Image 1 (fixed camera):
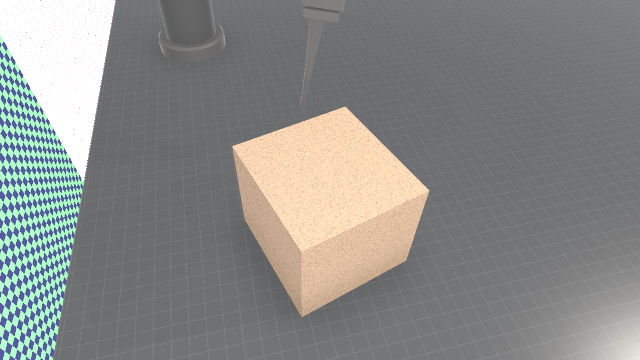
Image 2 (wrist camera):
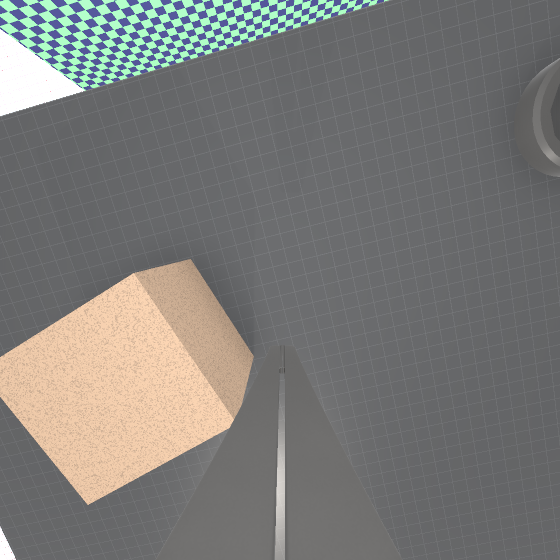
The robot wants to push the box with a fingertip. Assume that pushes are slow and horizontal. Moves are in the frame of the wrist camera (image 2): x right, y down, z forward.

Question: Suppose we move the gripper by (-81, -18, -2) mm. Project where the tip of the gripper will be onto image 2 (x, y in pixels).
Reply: (156, 319)

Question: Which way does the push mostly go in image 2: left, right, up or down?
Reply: left

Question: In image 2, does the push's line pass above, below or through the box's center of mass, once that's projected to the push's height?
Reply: Above it

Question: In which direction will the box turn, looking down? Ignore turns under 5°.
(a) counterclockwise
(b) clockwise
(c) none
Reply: a
